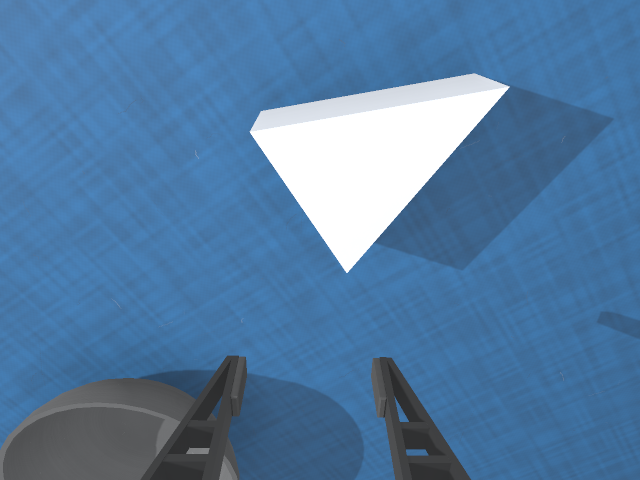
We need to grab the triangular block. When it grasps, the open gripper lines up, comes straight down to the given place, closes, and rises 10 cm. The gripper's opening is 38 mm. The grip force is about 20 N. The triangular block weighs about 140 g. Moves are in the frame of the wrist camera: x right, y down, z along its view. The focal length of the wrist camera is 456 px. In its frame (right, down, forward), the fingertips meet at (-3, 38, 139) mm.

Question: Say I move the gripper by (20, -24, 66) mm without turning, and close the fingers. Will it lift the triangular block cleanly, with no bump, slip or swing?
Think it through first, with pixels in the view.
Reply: Open fingertips: (315, 272) and (399, 273)
Their height above the table: 48 mm
Way in: clear.
Between the pads: nothing. They close 5 mm short of it.
Answer: No
